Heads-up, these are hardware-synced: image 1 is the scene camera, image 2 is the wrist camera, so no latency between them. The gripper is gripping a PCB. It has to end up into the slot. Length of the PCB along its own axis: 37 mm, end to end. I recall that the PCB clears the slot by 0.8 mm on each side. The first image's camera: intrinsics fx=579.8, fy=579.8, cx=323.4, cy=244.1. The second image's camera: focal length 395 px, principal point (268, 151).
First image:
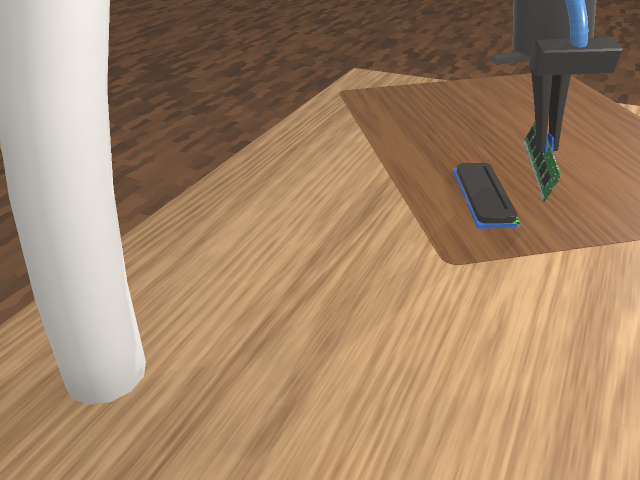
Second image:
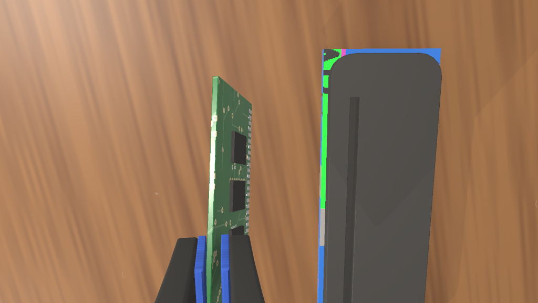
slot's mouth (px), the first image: (494, 185)
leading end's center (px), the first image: (533, 170)
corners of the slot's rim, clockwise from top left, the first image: (482, 166), (485, 166), (507, 208), (504, 208)
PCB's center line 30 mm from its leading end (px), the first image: (546, 149)
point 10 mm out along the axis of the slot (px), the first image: (495, 177)
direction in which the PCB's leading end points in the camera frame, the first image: [-0.17, 0.63, 0.76]
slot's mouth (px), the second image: (350, 224)
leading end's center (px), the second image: (246, 243)
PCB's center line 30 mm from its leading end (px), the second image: (217, 259)
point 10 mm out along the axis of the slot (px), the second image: (356, 234)
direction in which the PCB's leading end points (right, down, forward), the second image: [0.19, 0.08, 0.98]
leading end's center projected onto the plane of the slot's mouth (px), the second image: (248, 223)
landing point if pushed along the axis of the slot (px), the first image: (530, 185)
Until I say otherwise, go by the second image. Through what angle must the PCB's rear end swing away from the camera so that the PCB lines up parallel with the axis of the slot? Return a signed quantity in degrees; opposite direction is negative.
18
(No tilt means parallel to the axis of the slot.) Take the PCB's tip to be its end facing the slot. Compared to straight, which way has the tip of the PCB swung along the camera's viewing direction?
Away from the camera
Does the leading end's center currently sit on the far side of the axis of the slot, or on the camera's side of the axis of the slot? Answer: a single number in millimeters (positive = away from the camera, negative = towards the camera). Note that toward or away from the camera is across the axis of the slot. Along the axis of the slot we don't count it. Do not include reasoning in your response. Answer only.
-8
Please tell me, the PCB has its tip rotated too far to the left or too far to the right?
Too far to the right.
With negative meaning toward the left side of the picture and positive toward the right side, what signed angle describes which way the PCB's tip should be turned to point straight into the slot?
-8°
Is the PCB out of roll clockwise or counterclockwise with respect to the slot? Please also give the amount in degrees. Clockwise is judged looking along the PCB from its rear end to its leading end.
0 deg
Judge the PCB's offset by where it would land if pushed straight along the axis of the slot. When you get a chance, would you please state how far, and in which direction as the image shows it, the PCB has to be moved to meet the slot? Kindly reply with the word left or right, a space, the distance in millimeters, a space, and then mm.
right 38 mm
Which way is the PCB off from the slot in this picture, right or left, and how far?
Left, 38 mm
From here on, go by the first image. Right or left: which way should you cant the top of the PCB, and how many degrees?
Left, 16 degrees
